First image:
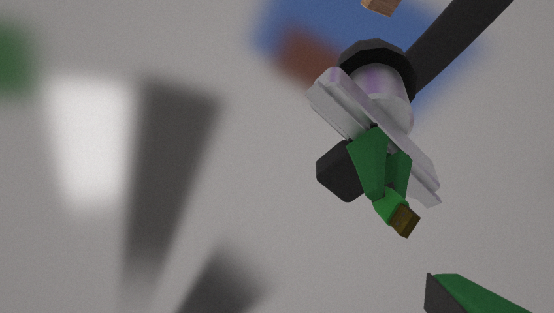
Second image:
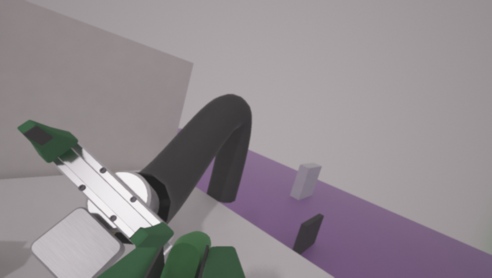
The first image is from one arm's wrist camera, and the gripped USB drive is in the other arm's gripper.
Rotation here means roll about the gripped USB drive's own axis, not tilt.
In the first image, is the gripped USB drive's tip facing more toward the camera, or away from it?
Toward
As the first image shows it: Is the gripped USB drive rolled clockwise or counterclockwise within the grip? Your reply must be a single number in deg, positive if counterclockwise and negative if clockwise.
17
